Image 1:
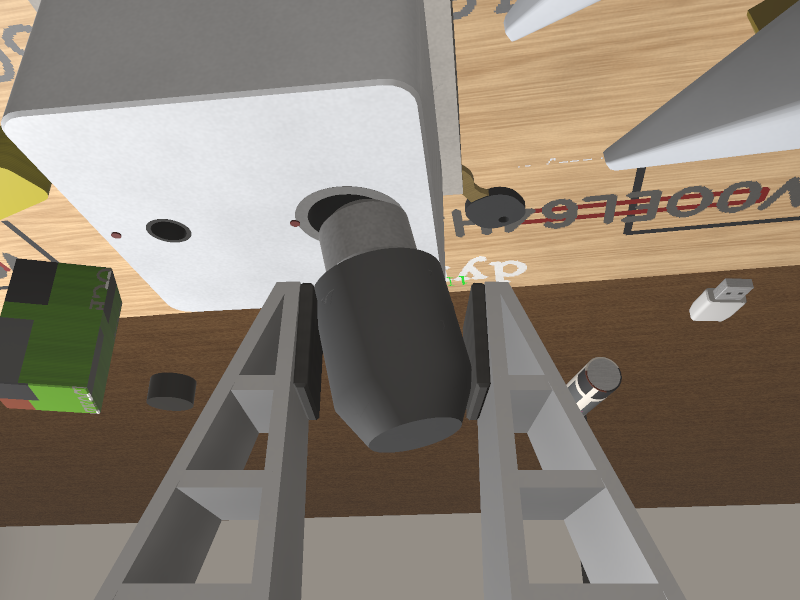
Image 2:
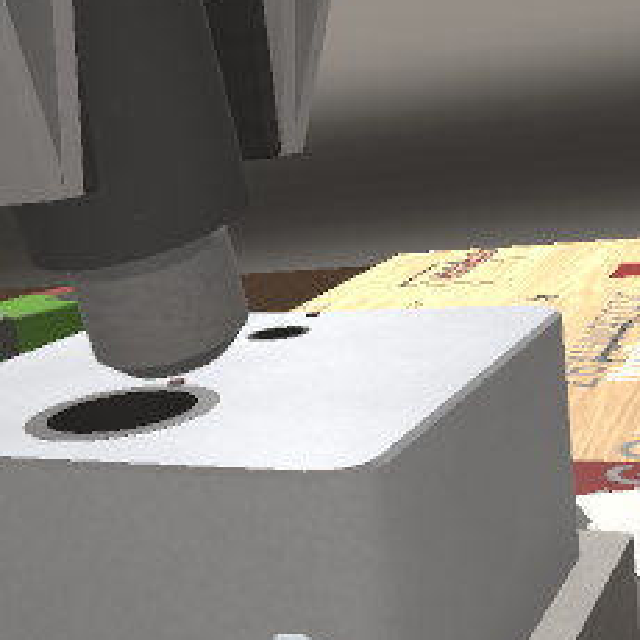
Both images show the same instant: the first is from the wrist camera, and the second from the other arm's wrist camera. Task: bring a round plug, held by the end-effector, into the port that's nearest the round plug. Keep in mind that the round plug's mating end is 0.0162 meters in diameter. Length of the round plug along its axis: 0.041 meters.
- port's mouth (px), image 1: [350, 218]
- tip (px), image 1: [361, 218]
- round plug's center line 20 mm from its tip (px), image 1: [385, 315]
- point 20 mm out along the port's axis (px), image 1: [347, 309]
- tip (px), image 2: [177, 352]
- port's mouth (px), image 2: [122, 411]
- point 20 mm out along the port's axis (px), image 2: [94, 232]
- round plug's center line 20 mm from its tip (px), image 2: [121, 165]
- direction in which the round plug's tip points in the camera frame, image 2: [0.25, 0.89, 0.39]
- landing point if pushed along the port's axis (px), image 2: [187, 424]
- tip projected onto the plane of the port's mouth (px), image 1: [362, 183]

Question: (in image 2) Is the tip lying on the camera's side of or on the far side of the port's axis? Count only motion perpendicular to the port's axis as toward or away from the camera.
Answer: camera's side

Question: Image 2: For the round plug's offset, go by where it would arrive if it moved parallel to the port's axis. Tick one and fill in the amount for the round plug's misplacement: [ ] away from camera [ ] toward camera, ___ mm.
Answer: Toward camera, 10 mm

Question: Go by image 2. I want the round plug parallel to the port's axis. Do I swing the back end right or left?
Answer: right

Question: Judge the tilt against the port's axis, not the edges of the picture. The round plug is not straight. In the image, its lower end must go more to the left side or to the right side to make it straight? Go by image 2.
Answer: left

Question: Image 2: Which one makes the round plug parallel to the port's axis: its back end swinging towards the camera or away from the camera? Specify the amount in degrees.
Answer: 11 degrees away

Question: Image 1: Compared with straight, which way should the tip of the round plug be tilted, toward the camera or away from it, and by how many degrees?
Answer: Toward the camera, 2°

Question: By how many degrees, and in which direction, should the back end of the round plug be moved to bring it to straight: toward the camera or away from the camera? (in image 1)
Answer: 2°, away from the camera

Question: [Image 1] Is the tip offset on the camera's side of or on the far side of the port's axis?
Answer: camera's side

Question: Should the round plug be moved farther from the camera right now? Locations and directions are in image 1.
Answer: Yes

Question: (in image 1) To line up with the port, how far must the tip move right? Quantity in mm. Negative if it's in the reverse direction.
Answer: -2

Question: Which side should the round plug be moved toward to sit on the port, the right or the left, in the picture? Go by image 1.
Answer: left
